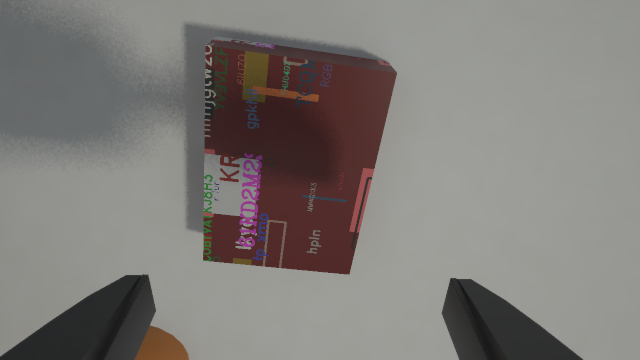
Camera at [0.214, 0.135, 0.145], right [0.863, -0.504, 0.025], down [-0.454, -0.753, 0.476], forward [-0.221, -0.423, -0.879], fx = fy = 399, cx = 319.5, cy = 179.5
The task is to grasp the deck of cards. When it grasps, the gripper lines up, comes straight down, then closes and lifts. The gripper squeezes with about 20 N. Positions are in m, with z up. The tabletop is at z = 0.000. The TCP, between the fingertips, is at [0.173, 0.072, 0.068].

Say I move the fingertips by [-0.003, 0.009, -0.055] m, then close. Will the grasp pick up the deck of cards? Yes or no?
Yes
